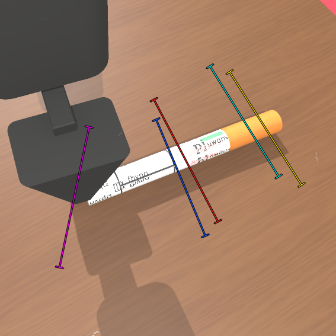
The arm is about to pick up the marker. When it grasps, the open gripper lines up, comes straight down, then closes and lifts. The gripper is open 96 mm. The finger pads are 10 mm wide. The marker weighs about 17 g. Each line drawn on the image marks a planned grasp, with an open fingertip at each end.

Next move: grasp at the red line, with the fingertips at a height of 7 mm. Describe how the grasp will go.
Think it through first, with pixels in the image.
Open fingertips: (153, 99) and (217, 221)
Way in: clear.
The fingers overlap it by 9 mm from their tips.
Width at the pads: 15 mm
Once gripped, the pads press on it head-on.
Weight: about 17 g
Center of mass: (183, 155), 0 mm horizontally from the middle of where it's gripped
The pads can hold that.
Answer: It's held firmly, and lifts cleanly.
